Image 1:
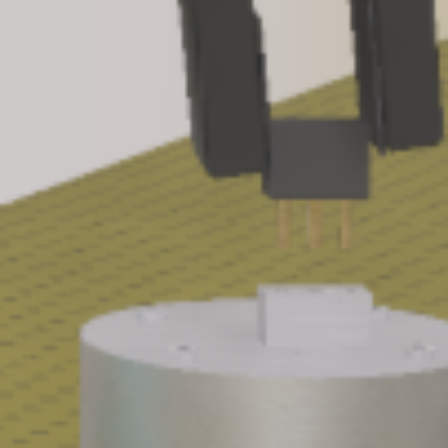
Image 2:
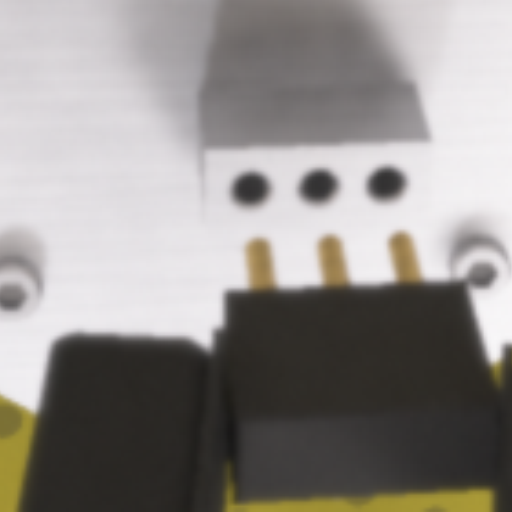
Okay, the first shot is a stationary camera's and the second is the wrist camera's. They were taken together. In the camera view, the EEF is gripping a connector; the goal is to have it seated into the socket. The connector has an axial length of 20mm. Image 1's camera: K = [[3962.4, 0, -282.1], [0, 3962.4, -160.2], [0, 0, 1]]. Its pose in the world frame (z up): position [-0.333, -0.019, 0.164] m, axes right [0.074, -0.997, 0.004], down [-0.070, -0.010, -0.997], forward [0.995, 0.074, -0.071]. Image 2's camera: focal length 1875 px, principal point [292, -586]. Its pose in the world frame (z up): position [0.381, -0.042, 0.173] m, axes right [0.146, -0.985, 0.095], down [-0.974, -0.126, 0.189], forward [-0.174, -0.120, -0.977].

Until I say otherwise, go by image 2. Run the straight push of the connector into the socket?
Yes. It's lined up and straight, so slide it straight in.
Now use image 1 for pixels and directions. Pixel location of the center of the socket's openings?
[314, 290]
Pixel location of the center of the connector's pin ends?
[314, 246]
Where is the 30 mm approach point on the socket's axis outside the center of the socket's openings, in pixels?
[317, 104]
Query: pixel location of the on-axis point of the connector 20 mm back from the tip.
[316, 122]
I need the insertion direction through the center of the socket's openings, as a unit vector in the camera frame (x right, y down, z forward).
[0.00, 1.00, 0.07]
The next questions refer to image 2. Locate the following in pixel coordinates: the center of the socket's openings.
[319, 187]
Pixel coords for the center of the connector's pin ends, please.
[329, 246]
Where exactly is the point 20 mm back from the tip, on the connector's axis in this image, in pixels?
[367, 451]
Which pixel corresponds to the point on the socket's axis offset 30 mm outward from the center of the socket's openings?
[374, 489]
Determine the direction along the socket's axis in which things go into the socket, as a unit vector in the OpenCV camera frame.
[-0.09, -0.19, 0.98]
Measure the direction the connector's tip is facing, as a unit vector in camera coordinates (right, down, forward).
[-0.10, -0.19, 0.98]
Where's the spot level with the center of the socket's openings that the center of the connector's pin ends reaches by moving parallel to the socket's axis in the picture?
[318, 187]
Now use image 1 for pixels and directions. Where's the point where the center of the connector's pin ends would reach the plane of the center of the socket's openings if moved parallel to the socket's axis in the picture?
[314, 290]
